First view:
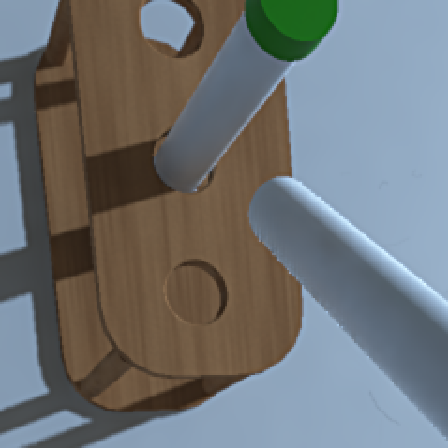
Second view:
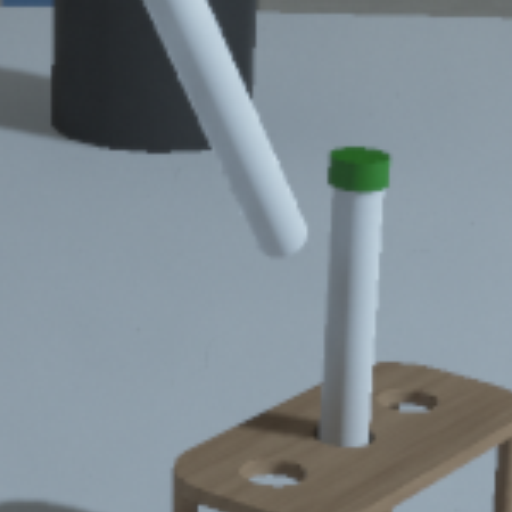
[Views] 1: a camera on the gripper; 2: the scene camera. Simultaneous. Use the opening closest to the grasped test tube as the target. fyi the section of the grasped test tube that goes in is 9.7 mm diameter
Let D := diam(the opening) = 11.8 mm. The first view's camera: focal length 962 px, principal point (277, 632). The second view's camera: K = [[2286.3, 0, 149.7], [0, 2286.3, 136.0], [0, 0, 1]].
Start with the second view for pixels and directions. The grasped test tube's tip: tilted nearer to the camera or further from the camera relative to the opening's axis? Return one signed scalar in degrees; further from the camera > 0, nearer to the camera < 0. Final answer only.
25.5
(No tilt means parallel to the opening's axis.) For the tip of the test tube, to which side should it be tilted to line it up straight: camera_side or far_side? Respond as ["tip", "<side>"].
["tip", "camera_side"]
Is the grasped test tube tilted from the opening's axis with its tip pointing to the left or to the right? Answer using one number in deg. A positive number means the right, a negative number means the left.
20.5
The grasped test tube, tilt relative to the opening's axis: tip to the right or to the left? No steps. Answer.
right
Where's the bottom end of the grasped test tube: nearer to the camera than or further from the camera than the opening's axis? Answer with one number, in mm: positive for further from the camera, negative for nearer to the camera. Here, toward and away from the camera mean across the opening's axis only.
0.6
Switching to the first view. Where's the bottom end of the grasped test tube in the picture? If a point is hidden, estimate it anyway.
(278, 210)
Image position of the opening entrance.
(196, 292)
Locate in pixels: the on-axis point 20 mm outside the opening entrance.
(228, 262)
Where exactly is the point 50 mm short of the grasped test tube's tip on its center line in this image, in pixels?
(409, 332)
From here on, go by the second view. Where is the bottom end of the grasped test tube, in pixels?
(283, 240)
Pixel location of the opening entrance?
(274, 472)
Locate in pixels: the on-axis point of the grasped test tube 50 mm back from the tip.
(190, 34)
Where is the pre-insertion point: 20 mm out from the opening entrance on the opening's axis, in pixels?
(278, 372)
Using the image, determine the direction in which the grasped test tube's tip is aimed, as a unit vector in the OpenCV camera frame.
[0.35, 0.73, 0.59]
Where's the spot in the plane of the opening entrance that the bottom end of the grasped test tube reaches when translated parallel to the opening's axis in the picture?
(272, 470)
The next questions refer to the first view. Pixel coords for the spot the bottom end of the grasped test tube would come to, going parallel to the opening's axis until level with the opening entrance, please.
(193, 290)
